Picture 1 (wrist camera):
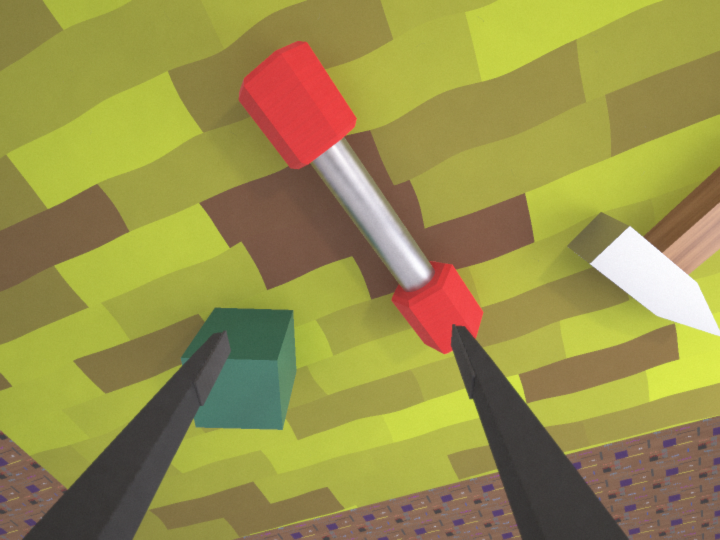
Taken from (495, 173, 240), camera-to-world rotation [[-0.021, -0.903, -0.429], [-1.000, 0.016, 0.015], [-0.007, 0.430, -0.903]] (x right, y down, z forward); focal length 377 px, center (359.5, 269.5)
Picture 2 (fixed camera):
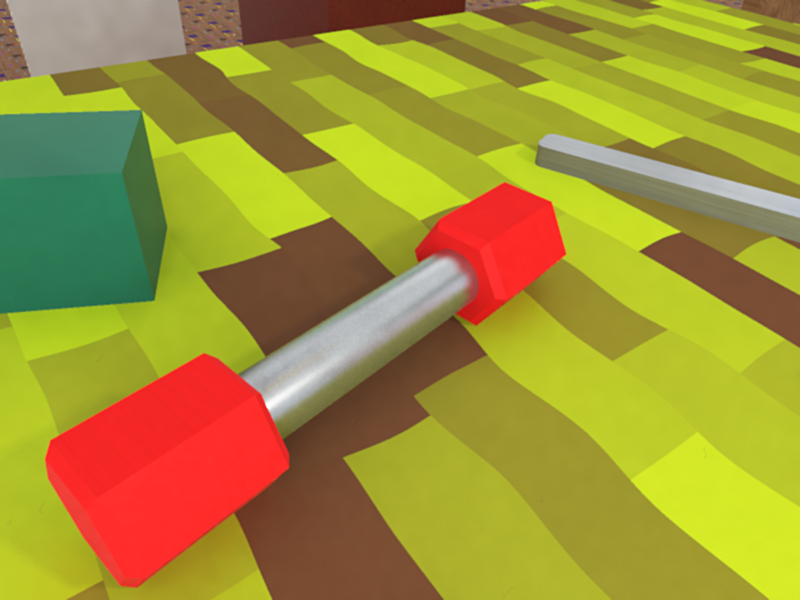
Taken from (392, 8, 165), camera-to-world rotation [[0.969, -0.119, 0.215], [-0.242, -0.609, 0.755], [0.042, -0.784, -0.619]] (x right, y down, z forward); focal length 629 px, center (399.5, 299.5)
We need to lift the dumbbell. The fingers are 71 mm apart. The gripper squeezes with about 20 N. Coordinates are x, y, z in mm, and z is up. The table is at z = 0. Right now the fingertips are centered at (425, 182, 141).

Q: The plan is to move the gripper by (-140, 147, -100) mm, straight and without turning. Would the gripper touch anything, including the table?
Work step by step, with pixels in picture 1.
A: Path of the gripper's tip: (339, 337) to (153, 417)
Height above the table: 141 mm to 40 mm
After 187 mm, a finger hits the cube at (222, 405).
Answer: Yes

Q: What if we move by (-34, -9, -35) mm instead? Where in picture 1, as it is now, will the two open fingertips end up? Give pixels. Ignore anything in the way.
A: (288, 355) and (449, 351)

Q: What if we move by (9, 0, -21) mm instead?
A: (243, 285) and (440, 279)
